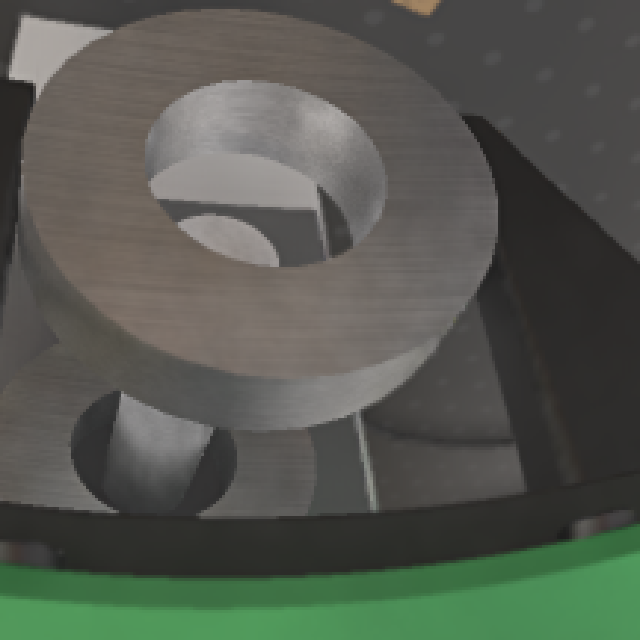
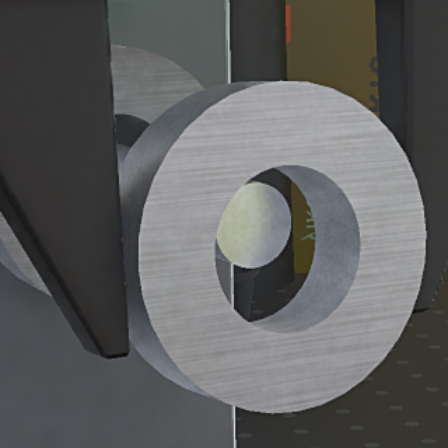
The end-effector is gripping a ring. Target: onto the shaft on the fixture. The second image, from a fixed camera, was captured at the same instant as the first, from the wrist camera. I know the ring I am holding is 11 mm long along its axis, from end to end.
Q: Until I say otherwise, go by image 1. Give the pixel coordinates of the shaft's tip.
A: [218, 259]

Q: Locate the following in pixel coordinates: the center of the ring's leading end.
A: [243, 235]

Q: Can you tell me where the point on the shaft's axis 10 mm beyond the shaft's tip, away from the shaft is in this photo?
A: [240, 192]

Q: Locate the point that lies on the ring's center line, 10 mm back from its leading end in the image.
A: [265, 173]

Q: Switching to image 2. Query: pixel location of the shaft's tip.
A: [253, 225]

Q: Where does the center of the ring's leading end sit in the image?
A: [246, 242]

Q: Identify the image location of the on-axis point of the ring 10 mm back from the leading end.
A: [285, 249]

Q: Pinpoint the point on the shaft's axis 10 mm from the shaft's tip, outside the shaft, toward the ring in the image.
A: [291, 237]

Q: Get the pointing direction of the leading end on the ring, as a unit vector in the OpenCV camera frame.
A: [-0.49, -0.16, 0.86]

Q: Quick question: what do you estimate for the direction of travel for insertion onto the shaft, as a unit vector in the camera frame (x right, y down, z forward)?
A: [-0.48, -0.24, 0.84]

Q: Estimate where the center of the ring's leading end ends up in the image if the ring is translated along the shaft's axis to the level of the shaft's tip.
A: [240, 240]

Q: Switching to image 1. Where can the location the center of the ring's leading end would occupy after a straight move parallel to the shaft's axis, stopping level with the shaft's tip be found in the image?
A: [239, 246]

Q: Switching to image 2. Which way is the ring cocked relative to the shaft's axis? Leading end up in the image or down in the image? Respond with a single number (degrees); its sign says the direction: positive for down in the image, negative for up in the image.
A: 5

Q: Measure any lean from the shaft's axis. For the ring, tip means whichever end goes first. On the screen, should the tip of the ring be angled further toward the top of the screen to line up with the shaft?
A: Yes

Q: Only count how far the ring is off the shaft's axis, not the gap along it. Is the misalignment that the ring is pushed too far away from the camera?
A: No

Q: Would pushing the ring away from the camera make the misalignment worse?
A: No

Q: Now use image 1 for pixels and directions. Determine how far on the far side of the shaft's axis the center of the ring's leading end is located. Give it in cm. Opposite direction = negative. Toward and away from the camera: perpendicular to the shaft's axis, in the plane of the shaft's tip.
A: 0.2
